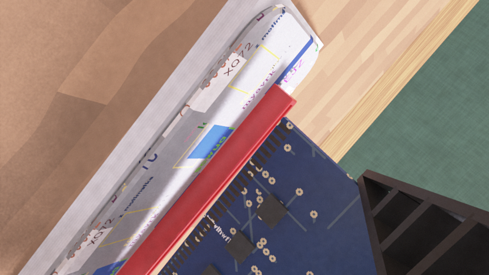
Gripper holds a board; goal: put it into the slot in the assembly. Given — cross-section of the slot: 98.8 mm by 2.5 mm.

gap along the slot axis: 4 mm
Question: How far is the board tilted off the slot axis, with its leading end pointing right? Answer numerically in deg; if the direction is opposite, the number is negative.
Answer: 1
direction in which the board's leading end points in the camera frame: [-0.69, -0.67, 0.28]
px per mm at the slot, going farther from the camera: 0.8
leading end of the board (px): (181, 245)
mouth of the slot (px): (184, 231)
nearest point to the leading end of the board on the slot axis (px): (192, 240)
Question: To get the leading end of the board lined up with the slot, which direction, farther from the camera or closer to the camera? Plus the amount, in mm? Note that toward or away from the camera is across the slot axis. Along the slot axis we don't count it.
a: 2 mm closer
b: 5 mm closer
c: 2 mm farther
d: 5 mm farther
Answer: d
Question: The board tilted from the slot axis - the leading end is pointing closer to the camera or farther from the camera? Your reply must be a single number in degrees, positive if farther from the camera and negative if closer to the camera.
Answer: 0
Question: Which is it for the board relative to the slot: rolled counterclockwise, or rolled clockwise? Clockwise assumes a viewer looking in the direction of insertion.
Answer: counterclockwise
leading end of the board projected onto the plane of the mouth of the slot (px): (173, 236)
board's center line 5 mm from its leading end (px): (192, 258)
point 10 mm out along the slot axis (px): (207, 256)
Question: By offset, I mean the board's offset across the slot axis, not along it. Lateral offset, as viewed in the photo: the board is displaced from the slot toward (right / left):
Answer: Left
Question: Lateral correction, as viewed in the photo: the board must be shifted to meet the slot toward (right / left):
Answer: Right
